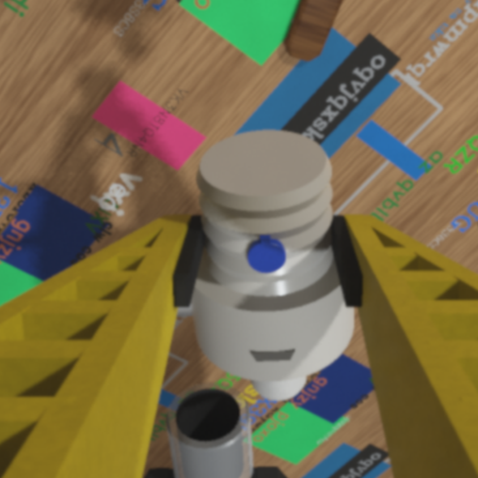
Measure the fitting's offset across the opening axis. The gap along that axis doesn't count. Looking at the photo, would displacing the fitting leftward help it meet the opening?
Yes
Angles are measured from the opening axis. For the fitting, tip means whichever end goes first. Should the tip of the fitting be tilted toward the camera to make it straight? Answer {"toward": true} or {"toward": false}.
{"toward": false}
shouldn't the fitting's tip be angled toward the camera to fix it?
no
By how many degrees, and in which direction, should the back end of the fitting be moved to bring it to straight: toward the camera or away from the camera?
2°, toward the camera
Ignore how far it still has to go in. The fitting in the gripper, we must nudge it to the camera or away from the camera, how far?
To the camera, 3.9 mm.
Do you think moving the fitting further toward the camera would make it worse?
No
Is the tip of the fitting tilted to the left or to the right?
The tip is tilted to the right.
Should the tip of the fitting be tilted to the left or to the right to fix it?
The tip should be tilted to the left.
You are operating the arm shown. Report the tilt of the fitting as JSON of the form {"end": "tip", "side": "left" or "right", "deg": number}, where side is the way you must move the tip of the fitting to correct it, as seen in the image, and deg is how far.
{"end": "tip", "side": "left", "deg": 2}
